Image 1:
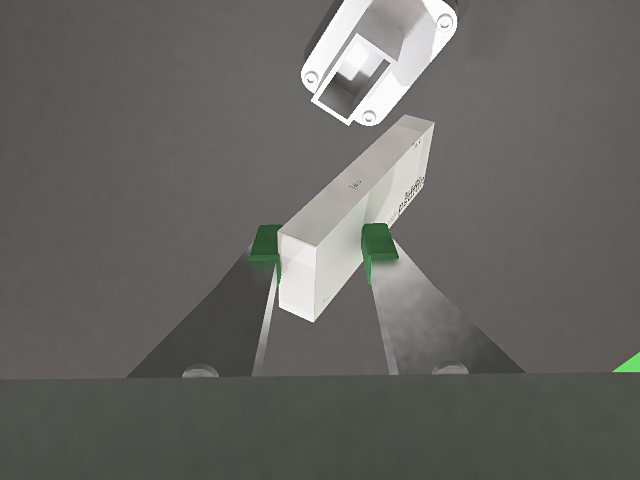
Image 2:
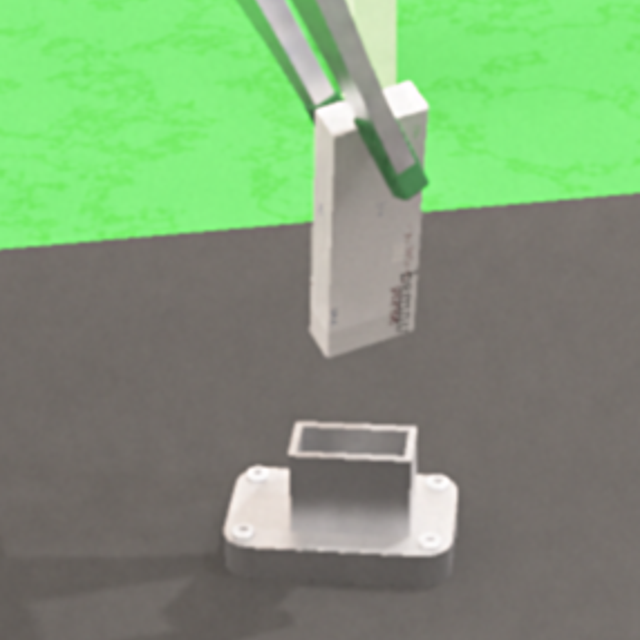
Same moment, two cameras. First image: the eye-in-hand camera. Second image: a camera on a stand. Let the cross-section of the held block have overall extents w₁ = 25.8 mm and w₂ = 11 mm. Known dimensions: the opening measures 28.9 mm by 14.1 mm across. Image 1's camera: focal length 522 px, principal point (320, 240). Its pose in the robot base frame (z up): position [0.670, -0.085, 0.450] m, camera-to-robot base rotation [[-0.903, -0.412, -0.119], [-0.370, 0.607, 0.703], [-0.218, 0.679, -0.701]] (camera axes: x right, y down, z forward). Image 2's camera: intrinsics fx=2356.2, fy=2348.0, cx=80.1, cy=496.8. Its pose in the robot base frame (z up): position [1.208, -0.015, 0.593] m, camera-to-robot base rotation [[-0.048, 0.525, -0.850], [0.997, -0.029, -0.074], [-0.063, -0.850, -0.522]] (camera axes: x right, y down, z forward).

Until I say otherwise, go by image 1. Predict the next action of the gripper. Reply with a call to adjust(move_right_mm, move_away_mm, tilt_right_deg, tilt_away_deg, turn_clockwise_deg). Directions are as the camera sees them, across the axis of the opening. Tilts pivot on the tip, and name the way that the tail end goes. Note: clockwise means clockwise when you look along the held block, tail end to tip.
adjust(-28.2, -11.2, 18, 4, 31)
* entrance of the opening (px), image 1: (352, 82)
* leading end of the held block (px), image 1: (414, 151)
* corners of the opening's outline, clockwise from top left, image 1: (358, 40), (390, 63), (347, 120), (317, 100)
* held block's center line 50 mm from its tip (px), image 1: (350, 220)
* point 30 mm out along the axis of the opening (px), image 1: (336, 124)
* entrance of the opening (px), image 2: (352, 441)
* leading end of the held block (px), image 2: (361, 331)
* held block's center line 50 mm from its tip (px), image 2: (367, 197)
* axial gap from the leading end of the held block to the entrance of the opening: 17 mm
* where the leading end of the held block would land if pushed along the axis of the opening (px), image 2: (361, 386)
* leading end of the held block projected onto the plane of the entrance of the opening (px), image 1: (418, 126)
